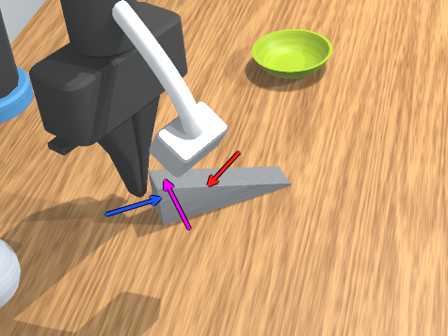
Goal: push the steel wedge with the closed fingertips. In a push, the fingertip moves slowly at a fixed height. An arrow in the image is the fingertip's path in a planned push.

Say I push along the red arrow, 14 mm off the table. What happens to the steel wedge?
It slides, and turns clockwise by about 20° (seen from above).
